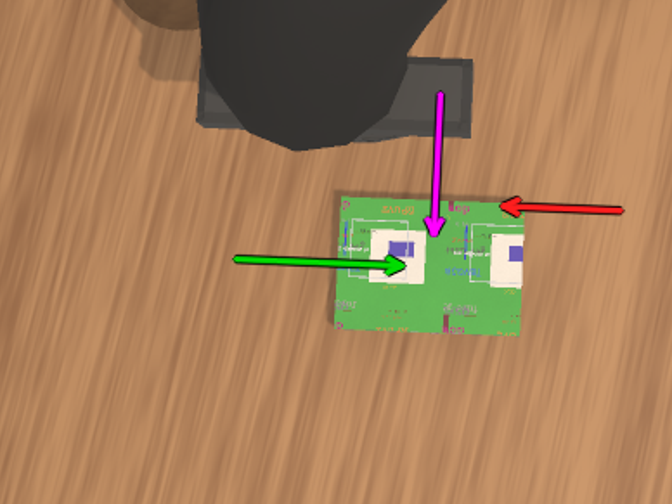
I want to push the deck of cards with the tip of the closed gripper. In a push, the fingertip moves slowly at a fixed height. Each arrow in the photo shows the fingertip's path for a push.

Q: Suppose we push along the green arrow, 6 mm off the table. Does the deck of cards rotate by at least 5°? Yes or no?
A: No
